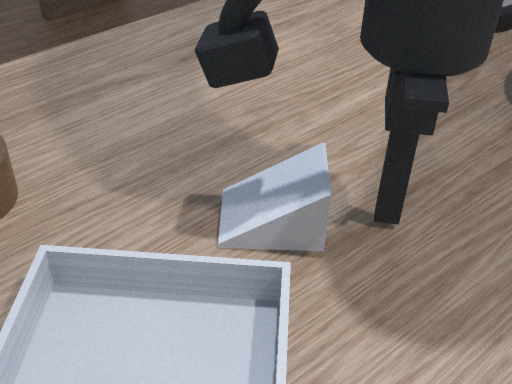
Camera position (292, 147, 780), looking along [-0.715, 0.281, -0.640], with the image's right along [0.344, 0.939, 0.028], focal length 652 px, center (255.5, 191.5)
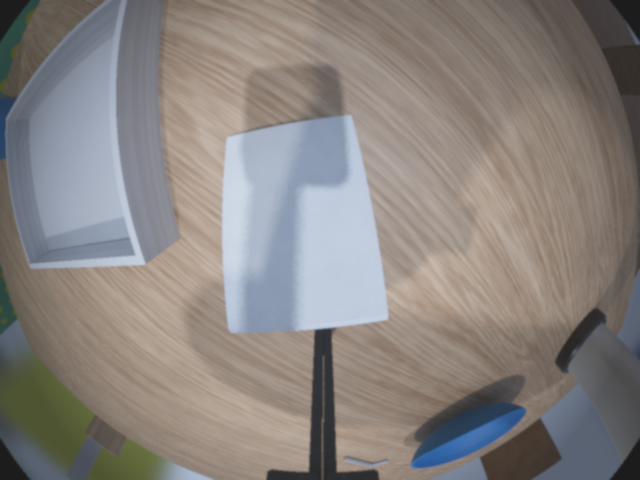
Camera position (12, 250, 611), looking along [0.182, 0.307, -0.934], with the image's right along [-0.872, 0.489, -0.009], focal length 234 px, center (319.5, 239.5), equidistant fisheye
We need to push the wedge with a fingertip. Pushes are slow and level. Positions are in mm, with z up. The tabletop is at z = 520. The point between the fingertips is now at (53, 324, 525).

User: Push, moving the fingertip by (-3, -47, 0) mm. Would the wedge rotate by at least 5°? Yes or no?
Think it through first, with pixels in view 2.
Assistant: The push goes from (323, 335) to (274, 260).
In view 2, it goes mostly up.
The center of mass is at (300, 230). Projected to the push's height, it's at (302, 223).
The push's line passes left of the center of mass.
Pushing up, left of the center of mass, turns it clockwise.
Answer: Yes
